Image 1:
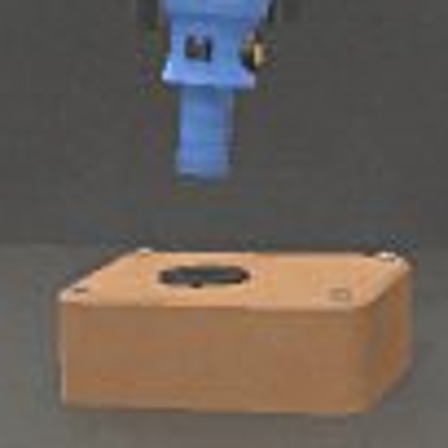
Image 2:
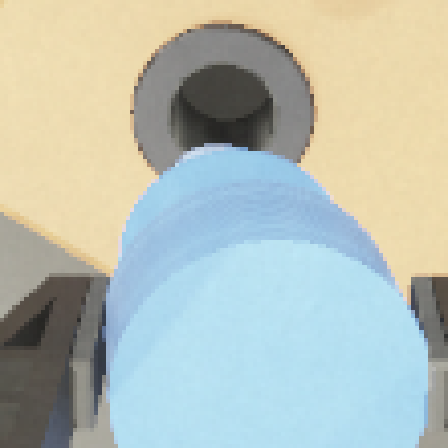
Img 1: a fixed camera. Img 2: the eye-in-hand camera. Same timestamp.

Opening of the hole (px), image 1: [203, 272]
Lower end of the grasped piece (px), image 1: [202, 172]
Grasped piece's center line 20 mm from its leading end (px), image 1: [208, 79]
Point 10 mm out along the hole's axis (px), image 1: [202, 226]
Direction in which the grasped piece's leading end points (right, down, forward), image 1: [-0.07, 0.99, 0.08]
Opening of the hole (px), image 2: [223, 116]
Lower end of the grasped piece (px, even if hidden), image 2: [216, 195]
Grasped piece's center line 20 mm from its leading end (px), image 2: [234, 262]
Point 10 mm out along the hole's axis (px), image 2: [221, 142]
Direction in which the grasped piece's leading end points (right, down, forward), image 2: [-0.10, -0.35, 0.93]
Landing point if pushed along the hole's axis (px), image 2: [220, 133]
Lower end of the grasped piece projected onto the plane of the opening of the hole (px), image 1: [204, 273]
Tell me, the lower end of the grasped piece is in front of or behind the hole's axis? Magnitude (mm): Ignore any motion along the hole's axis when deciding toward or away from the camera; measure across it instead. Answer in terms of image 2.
Behind, 1.9 mm
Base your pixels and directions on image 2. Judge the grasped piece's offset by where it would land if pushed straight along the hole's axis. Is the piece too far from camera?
Yes
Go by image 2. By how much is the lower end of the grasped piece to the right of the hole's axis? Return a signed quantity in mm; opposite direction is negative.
-0.1
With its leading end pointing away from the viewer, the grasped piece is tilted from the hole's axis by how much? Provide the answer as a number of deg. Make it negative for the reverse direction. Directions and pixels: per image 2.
1.0
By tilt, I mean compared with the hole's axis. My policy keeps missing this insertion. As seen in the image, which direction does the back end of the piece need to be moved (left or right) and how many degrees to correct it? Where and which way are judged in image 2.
Left, 5.9 degrees
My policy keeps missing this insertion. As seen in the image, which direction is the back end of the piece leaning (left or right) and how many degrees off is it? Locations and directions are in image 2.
Right, 5.9 degrees
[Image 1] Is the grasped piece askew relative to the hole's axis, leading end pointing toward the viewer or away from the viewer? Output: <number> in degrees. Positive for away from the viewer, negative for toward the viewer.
-2.3
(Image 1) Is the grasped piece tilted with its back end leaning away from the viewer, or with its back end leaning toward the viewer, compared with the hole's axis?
Away
